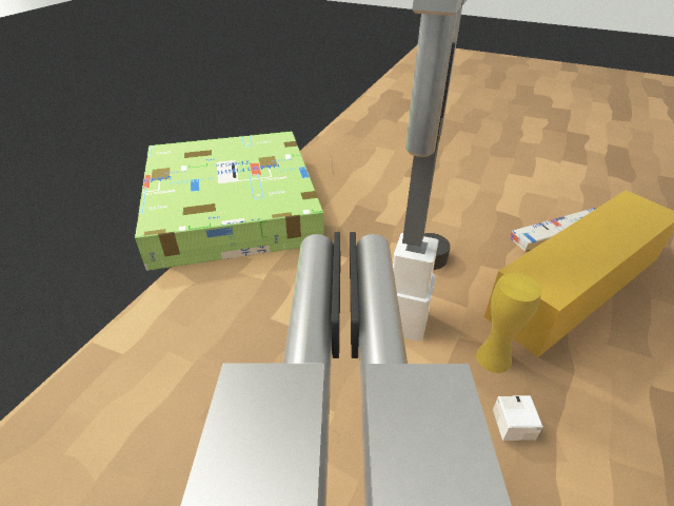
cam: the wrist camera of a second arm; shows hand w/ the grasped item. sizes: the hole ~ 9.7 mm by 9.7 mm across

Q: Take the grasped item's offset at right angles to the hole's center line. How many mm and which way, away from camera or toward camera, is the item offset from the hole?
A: 1.6 mm toward the camera.

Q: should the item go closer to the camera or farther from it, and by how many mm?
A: farther from the camera, 1.6 mm

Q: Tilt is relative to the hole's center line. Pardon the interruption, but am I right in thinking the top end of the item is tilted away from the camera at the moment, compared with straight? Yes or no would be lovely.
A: Yes

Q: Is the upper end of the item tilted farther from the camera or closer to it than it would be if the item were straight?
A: farther

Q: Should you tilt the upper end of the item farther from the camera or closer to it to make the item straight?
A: closer

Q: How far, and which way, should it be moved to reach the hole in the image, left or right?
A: 2.3 mm right

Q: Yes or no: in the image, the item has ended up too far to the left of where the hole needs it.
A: Yes

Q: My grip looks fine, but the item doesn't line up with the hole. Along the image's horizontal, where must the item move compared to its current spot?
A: To the right of it.
